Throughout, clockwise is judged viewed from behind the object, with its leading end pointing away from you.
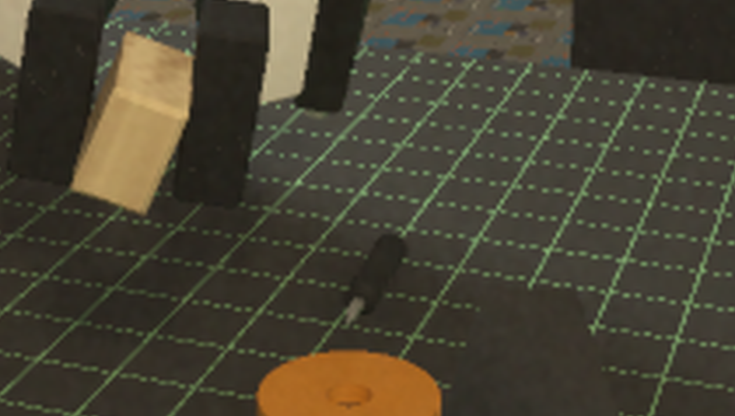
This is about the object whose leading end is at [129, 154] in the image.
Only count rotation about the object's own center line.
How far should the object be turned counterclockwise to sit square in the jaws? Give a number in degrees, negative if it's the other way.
-13.5

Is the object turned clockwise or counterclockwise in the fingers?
counterclockwise
